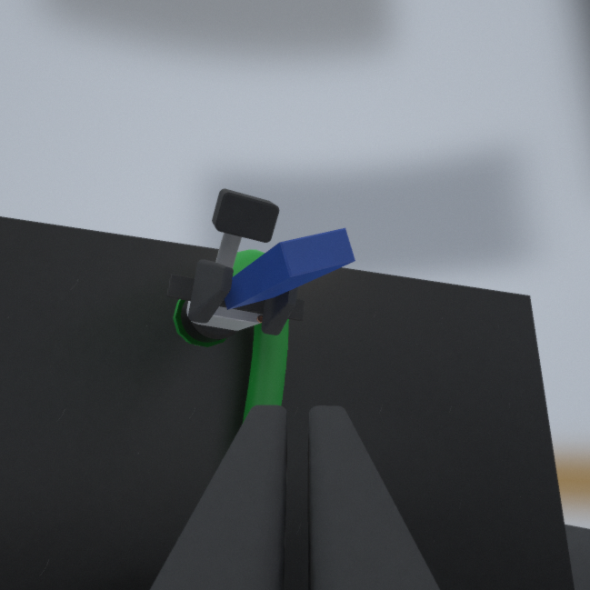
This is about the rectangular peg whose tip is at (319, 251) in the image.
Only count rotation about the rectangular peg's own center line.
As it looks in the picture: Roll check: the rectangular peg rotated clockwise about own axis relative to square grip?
No
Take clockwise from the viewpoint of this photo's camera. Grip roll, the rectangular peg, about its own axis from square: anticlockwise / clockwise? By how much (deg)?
Anticlockwise, 25 deg
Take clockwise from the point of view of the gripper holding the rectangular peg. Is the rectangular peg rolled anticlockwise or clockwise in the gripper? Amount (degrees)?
Clockwise, 25 deg
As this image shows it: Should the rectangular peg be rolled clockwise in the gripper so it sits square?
Yes
